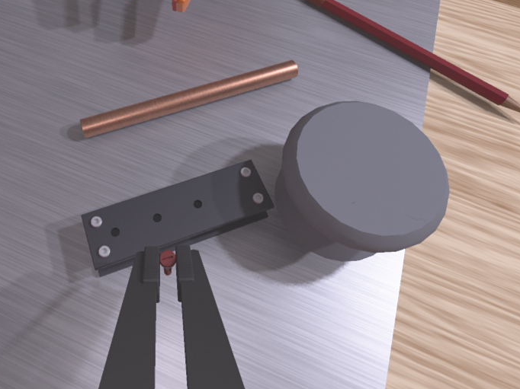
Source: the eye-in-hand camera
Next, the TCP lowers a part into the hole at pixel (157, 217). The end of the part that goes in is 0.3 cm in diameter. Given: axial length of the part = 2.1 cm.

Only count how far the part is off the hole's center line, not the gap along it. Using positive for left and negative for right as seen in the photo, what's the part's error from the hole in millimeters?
-4.6 mm

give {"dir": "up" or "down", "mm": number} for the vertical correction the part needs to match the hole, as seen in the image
{"dir": "up", "mm": 23.5}

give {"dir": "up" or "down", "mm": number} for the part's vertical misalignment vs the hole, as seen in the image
{"dir": "down", "mm": 23.5}
